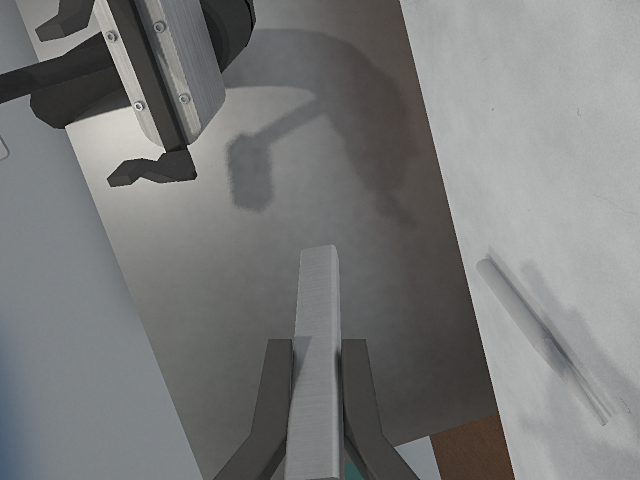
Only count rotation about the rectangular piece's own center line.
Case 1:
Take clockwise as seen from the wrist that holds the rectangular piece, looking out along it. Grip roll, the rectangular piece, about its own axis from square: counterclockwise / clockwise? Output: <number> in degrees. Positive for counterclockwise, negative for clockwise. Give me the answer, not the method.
13
